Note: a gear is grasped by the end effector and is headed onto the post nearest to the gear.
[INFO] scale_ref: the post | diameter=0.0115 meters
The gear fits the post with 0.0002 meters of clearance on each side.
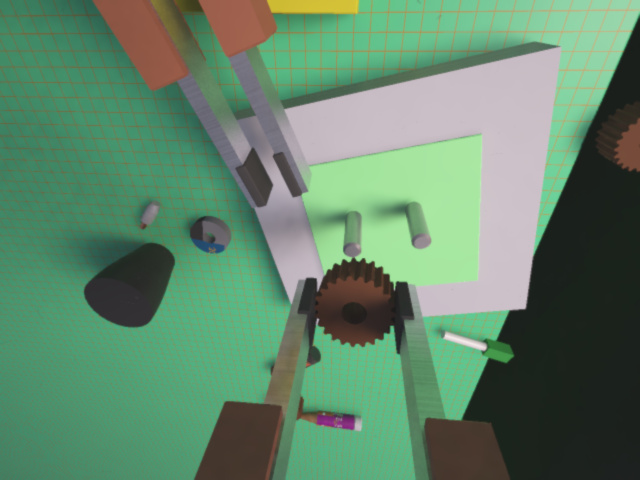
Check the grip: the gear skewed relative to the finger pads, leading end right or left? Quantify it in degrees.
4 degrees right
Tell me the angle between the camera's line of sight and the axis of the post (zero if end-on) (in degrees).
36
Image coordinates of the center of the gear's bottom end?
[357, 290]
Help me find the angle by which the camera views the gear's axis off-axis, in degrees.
30
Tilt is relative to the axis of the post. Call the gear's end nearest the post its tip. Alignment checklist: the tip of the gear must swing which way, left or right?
left
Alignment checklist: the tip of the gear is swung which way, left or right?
right
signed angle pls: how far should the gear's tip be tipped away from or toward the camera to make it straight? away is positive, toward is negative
-13°
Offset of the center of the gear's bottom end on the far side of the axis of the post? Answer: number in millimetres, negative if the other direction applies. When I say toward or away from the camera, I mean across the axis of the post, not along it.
-0.9
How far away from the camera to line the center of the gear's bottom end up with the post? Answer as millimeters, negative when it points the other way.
0.9
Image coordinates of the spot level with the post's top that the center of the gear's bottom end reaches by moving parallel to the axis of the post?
[358, 250]
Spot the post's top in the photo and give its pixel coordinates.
[352, 251]
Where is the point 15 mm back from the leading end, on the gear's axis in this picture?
[354, 306]
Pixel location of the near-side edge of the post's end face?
[352, 245]
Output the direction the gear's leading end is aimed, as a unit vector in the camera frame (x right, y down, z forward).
[0.18, -0.35, 0.92]
